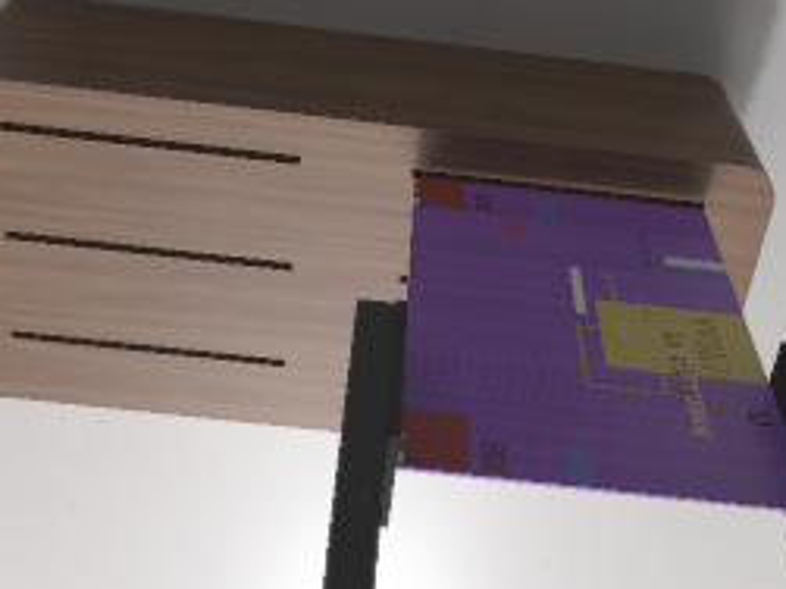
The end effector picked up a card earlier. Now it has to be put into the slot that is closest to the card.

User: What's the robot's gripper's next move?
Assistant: It's lined up and straight, so push it straight in.

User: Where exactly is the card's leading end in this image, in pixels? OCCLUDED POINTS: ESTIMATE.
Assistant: (559, 194)

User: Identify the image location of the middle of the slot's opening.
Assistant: (558, 190)

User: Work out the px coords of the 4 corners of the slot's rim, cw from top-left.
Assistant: (415, 169), (702, 202), (700, 211), (414, 178)

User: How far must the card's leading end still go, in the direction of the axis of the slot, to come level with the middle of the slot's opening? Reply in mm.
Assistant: 1 mm

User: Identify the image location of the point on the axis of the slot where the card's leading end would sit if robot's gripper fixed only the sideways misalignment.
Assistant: (559, 193)
